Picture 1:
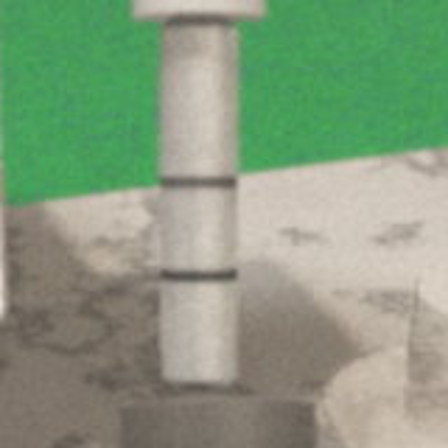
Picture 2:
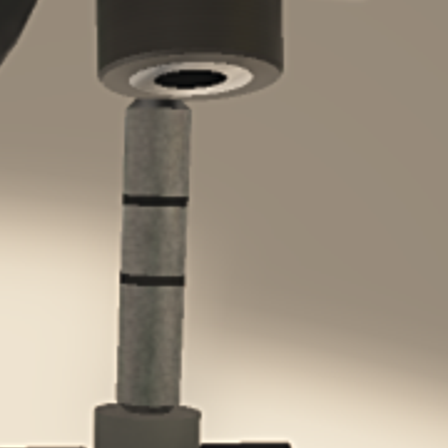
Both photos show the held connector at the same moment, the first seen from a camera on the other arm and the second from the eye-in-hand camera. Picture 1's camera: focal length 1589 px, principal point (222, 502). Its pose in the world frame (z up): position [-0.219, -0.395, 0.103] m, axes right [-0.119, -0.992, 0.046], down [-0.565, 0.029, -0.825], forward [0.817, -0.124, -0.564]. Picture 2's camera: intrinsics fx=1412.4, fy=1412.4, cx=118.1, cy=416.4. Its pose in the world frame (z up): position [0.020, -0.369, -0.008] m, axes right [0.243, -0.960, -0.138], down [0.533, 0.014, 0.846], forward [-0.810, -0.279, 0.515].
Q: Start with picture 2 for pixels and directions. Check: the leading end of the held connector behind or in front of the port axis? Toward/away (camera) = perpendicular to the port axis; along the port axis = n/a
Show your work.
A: Picture 2: tip at (159, 99), port at (190, 79)
Picture 1: tip at (199, 387), port at (217, 402)
Let g be the gap along the axis, d the offset away from picture 2's camera, and s the offset to the right in picture 2
s ≈ -3.0 mm
In picture 2 it looks 1.8 mm out along the axis: 0.97 g + 0.26 d = 1.8
In picture 1 it looks -1.5 mm across the axis (right is positive): 0.44 d + 0.9 s = -1.5
Solving: g = 1.1 mm, d = 2.7 mm
So: behind
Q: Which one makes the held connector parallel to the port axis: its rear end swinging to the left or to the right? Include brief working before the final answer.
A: Tip at (159, 99)
30 mm back along its center line: (147, 410)
If it were straight, that would be at (166, 414)
The difference has a component of 20.0 px to the left
At about 10.36 px/mm, that's 20.0 / 10.36 = 1.9 mm
Its rear end leans asin(1.9 / 30) = 4° that way, so its tip points to the right
So: right
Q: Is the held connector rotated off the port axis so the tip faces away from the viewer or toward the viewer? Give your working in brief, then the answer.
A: If it were straight, the held connector would be seen about 76° from end-on
It's seen about 87° from end-on
Its rear end leans 87 - 76 = 11° away from the viewer, so its tip points toward the viewer
So: toward
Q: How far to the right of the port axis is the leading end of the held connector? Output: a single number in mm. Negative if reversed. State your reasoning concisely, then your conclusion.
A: Tip at (159, 99), port at (190, 79)
Gap along the axis ≈ 1.1 mm
Pushed straight in, it lands at (158, 88)
Its miss has a component of 32.1 px to the left
Scale that way ≈ 10.64 px/mm
Offset = 32.1 / 10.64 = 3.0 mm
So: -3.0
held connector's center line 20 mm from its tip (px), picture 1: (198, 144)
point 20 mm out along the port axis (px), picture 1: (210, 172)
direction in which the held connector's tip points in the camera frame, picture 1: [0.00, 0.98, 0.21]
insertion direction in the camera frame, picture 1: [0.03, 1.00, 0.01]
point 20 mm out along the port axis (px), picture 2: (195, 293)
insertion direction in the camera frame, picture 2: [-0.02, -1.00, 0.03]
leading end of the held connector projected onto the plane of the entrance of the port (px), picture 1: (199, 400)
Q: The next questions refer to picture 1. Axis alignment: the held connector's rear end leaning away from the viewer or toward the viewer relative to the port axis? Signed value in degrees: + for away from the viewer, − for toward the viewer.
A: -12
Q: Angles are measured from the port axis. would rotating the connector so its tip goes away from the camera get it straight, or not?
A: no
